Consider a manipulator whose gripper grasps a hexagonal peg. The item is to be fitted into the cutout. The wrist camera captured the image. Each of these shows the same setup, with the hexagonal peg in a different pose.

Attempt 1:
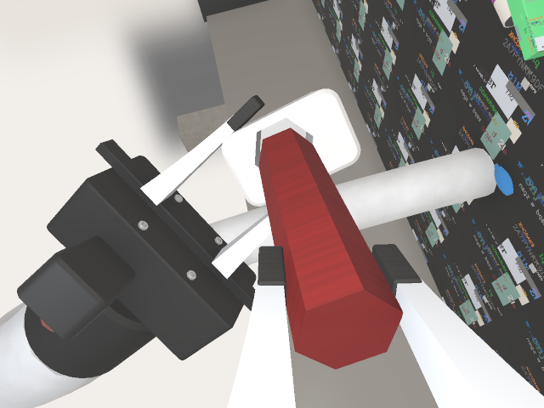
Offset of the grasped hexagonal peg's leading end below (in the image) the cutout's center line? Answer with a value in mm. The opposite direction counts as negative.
+1.0
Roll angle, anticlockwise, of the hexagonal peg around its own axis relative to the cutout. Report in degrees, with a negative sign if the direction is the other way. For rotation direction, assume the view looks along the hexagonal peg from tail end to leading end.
-4
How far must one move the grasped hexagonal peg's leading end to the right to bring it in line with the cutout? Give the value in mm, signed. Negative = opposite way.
-0.7
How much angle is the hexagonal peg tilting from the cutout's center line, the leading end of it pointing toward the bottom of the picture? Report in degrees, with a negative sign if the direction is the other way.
-15

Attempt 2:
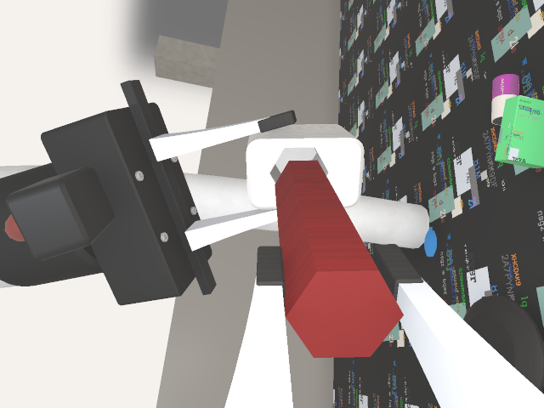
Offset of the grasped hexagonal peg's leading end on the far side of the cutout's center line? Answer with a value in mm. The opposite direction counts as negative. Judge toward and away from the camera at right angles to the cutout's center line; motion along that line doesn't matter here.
0.0
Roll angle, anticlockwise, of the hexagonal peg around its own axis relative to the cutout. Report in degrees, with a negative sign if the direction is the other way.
0
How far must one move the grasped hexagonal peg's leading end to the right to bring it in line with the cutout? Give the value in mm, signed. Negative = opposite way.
0.0
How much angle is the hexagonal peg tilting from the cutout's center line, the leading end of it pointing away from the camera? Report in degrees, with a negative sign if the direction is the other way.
0

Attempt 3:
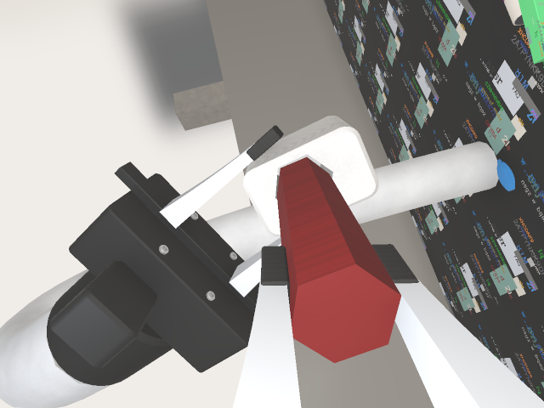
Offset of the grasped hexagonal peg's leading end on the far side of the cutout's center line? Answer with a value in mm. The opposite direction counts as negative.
-2.0
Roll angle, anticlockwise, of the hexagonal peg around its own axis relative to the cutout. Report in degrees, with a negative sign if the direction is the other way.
-2
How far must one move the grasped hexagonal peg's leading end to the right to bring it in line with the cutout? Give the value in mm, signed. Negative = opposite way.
+0.4
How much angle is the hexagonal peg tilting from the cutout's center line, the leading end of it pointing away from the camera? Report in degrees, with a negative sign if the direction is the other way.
-1

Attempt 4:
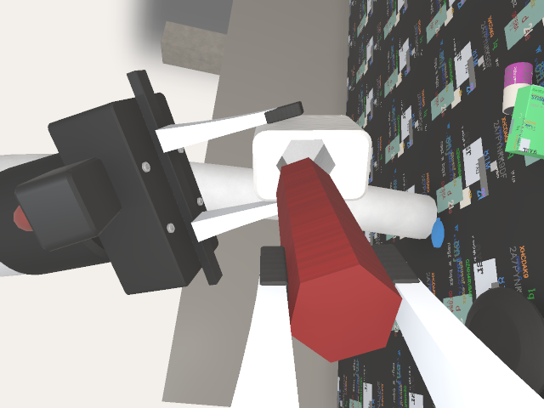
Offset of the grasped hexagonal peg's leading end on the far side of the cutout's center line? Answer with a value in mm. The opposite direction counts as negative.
+2.2
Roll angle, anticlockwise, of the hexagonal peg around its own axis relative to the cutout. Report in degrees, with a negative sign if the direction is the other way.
+19
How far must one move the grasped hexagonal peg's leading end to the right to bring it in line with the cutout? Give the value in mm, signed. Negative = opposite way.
+3.4
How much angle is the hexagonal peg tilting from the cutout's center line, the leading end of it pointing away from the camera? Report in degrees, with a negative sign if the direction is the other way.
+1

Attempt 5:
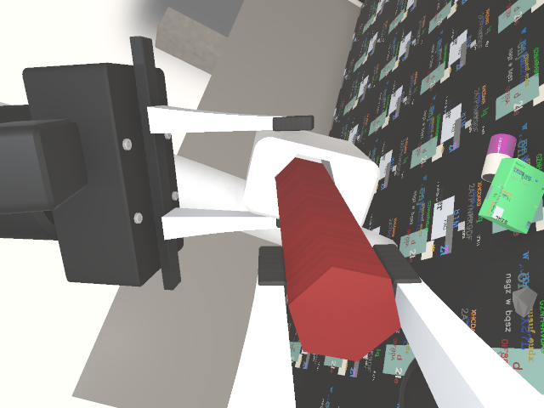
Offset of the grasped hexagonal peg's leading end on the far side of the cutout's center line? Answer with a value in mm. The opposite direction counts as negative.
-0.9
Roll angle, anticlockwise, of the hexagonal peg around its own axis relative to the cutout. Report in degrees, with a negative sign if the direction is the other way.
0
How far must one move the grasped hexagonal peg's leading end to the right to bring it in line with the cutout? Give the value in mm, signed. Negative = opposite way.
+1.2
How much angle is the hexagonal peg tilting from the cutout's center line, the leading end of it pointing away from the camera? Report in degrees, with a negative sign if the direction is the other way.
0

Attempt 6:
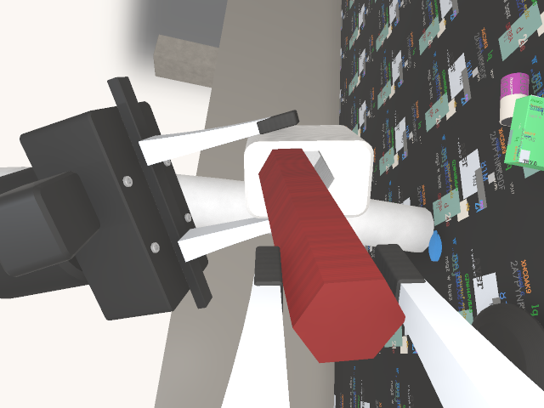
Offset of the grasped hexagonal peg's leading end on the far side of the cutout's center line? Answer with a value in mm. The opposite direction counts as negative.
-5.0
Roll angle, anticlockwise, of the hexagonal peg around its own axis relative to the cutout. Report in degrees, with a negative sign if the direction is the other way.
0
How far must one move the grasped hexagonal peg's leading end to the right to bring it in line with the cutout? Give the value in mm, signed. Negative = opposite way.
+5.4
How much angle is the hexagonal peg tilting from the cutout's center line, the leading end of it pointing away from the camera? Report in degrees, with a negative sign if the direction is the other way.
-6

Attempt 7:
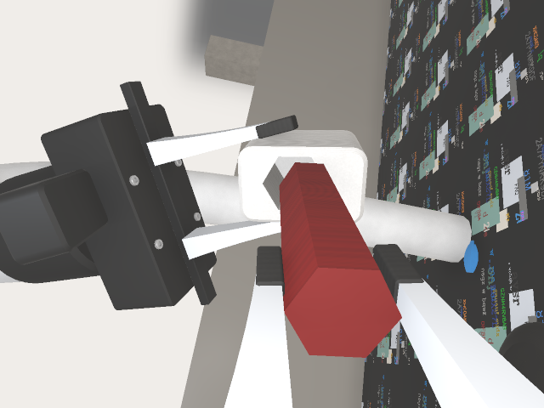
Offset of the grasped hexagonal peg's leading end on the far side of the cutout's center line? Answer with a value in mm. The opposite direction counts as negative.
0.0
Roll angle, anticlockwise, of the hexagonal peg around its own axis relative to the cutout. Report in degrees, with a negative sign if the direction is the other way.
-3
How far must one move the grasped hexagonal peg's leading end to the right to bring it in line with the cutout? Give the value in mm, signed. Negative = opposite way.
-5.4
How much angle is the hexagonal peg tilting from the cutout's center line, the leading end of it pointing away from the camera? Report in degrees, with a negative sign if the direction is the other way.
+2

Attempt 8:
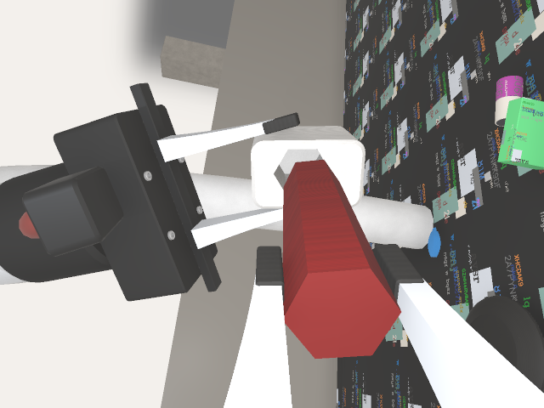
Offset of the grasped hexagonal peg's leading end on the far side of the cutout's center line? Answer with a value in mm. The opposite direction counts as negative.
-0.9
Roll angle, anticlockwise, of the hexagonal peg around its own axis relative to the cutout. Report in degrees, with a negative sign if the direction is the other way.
+5
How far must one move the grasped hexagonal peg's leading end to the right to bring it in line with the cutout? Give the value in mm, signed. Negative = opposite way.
-2.4
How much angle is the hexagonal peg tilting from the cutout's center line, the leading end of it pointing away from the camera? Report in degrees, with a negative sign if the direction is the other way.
+1
